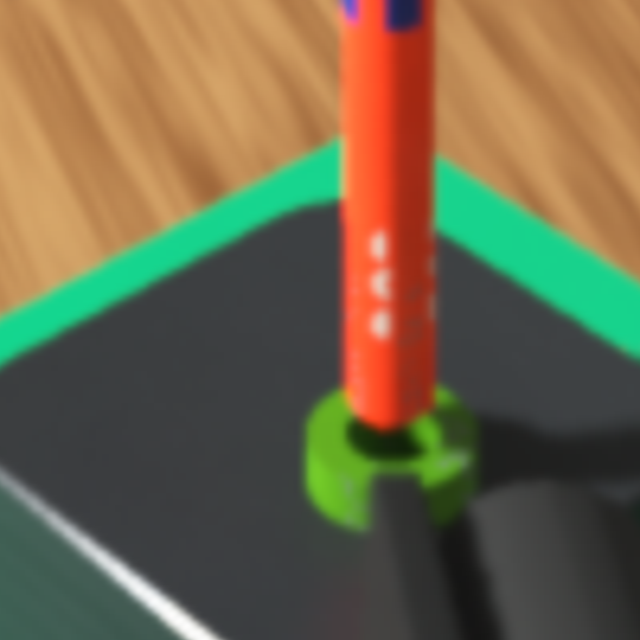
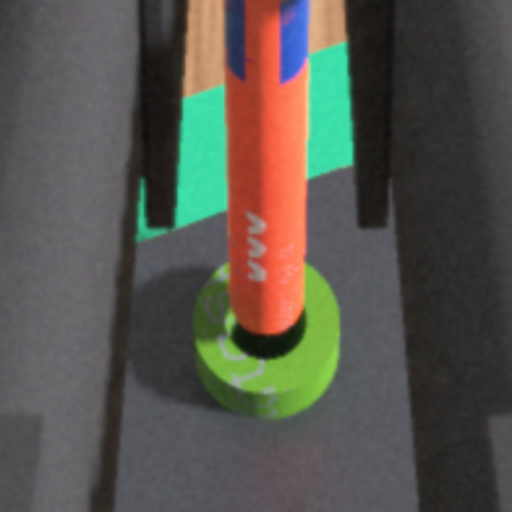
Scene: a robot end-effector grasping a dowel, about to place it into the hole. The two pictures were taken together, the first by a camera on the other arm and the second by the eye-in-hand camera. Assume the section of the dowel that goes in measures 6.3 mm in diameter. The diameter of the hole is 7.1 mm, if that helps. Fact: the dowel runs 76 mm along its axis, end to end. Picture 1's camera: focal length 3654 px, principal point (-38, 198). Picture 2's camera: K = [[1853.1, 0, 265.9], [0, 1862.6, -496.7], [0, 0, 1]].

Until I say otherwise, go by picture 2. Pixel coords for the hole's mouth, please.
(266, 320)
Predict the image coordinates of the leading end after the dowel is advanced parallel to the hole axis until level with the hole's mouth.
(266, 319)
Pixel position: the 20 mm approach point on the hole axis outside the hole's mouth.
(266, 190)
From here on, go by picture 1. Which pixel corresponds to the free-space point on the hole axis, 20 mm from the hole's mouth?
(390, 219)
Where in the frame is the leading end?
(392, 403)
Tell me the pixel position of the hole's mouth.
(392, 433)
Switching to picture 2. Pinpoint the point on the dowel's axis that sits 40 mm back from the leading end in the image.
(265, 11)
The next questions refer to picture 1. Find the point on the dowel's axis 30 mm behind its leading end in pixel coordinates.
(390, 71)
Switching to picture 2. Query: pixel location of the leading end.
(266, 301)
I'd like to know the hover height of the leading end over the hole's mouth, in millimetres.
3 mm
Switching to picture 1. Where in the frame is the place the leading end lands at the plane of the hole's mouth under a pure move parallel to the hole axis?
(393, 433)
